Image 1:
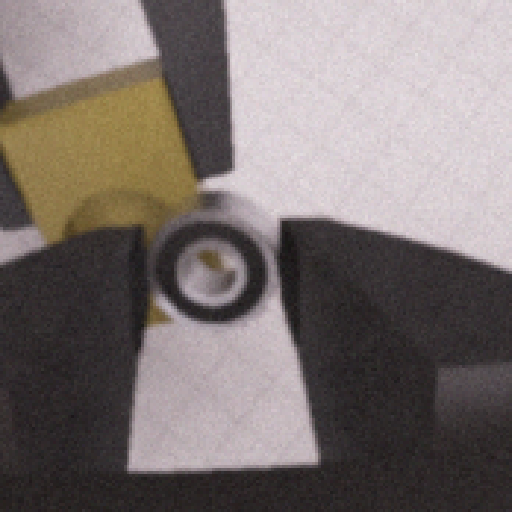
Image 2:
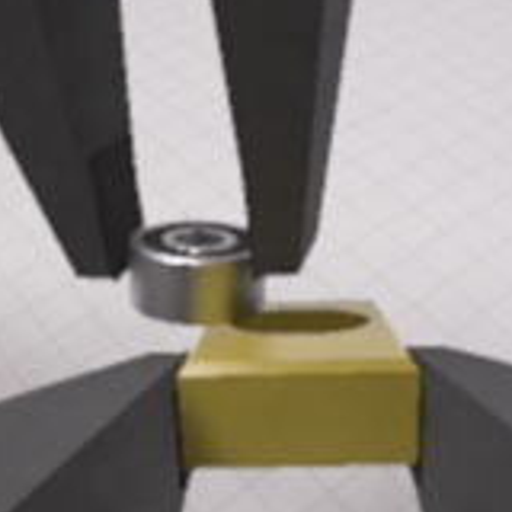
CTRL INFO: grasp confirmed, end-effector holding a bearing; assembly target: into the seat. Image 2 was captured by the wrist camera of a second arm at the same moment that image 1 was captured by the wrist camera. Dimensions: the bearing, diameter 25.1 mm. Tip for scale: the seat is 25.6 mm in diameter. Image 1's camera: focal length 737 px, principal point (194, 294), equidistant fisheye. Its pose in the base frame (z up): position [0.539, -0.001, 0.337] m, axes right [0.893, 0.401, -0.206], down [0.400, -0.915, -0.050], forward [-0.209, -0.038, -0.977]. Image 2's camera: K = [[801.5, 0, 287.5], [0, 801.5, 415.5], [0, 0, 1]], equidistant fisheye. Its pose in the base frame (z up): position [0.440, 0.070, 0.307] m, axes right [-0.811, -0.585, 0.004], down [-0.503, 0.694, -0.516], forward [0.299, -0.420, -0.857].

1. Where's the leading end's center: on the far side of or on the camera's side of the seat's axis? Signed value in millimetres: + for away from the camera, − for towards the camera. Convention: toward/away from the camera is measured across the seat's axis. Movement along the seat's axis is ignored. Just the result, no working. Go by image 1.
-2.1
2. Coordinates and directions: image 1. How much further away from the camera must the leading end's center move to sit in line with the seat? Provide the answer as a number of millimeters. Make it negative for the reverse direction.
2.1
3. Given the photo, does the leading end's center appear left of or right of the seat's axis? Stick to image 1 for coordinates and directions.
right
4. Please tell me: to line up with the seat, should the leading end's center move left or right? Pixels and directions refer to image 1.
left
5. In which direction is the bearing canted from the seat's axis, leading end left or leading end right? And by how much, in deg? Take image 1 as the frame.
9 deg right
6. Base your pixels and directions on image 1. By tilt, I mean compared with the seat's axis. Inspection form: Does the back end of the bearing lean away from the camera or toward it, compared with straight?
The back end leans 10° toward the camera.
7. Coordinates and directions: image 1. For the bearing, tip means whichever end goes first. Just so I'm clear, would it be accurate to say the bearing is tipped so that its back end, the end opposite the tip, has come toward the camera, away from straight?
Yes
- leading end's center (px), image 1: (218, 249)
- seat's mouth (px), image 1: (124, 243)
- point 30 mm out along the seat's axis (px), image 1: (111, 338)
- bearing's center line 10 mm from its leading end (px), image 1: (212, 269)
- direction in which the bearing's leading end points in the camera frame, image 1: [0.15, -0.44, 0.89]
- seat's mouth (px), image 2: (299, 320)
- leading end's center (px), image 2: (197, 299)
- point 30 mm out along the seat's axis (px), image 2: (295, 153)
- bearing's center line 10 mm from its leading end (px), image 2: (198, 248)
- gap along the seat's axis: 3.8 mm
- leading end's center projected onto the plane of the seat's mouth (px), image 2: (198, 318)
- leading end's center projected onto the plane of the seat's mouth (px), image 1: (218, 239)
